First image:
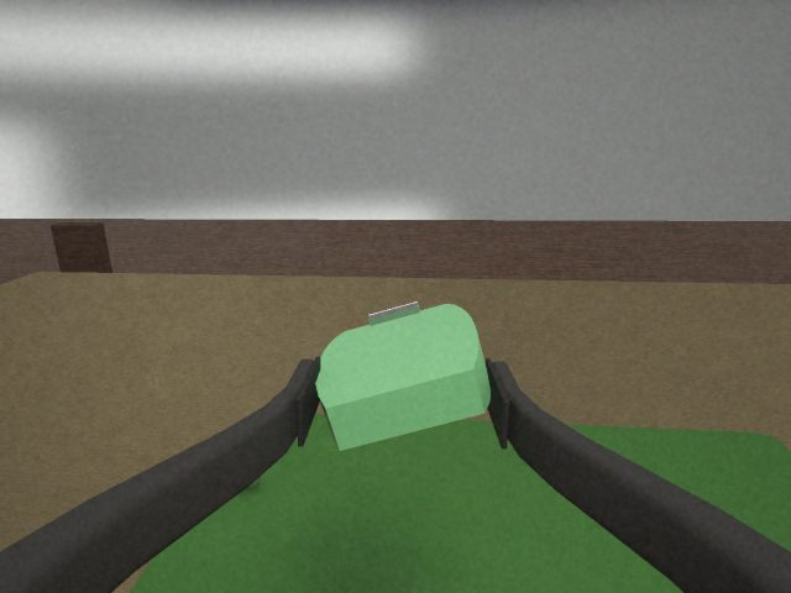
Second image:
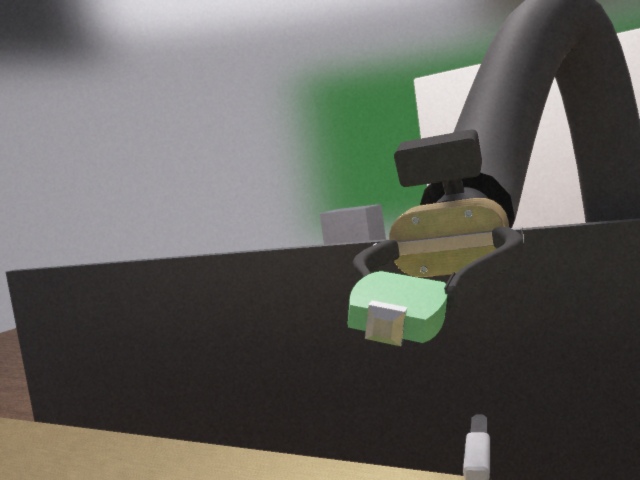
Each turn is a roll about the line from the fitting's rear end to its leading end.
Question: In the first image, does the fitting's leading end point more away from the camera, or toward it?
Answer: away
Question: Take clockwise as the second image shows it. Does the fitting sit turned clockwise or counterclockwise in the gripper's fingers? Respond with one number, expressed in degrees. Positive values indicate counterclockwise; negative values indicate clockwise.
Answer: -16
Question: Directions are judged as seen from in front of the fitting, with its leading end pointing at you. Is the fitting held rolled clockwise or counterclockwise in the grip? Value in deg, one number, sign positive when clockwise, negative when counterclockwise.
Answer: 16
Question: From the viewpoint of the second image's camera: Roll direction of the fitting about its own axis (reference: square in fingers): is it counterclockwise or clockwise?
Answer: clockwise
